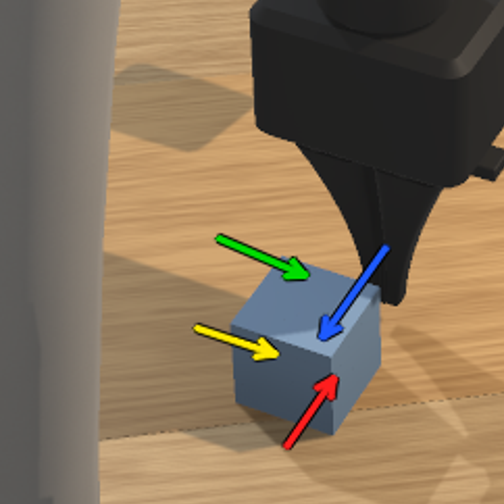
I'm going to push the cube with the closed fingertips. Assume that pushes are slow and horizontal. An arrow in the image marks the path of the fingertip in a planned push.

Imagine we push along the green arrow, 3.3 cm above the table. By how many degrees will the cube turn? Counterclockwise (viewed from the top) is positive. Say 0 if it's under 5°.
-23
